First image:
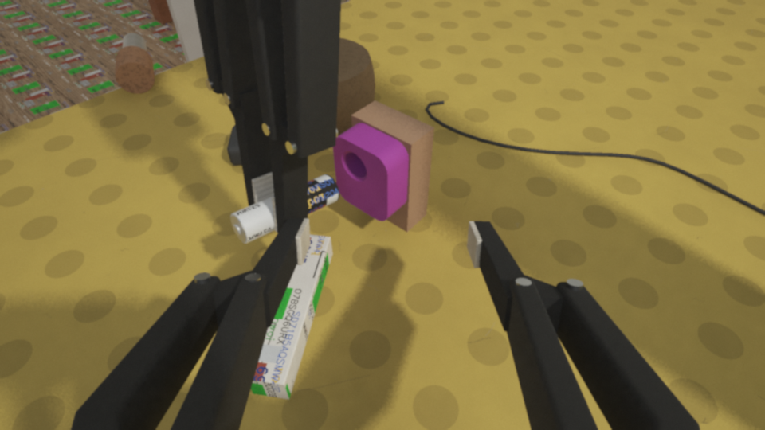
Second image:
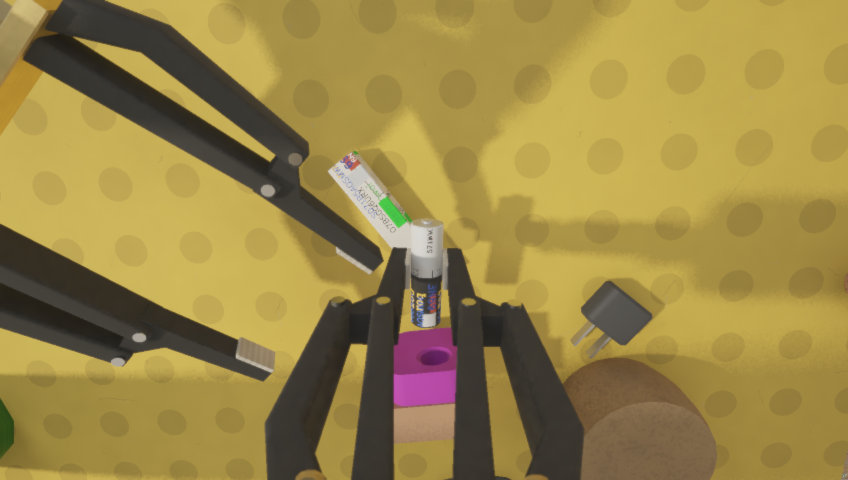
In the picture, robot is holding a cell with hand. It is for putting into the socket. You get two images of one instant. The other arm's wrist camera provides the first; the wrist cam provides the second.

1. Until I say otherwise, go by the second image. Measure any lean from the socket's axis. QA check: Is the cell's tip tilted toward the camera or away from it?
The tip is tilted 8° away from the camera.
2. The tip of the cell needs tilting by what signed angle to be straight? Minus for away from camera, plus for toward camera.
+8°
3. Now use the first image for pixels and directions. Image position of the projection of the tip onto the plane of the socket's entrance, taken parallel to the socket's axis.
(356, 169)
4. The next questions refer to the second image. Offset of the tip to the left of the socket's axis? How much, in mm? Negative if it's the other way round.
1.9
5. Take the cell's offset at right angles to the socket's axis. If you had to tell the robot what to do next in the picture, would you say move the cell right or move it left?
I'd say move it right.
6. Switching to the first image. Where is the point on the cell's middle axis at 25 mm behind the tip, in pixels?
(287, 206)
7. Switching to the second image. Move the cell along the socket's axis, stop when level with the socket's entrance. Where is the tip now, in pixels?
(430, 355)
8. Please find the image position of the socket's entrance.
(434, 355)
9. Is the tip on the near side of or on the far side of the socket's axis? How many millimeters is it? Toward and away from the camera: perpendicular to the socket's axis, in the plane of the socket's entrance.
0.8 mm to the far side
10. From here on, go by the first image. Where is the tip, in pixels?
(331, 187)
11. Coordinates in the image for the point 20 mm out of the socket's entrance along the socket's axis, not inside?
(326, 186)
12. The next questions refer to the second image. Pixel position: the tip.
(425, 320)
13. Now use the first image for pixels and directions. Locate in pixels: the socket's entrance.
(354, 166)
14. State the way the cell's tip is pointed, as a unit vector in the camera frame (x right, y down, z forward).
[0.73, -0.38, 0.56]
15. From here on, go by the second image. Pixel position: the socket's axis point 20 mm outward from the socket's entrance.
(429, 318)
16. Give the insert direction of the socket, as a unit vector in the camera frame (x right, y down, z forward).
[0.11, 0.97, 0.23]
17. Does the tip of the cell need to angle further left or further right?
Further right
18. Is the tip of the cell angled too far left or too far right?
Too far left
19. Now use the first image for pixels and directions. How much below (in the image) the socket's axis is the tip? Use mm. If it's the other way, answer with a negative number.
1.9
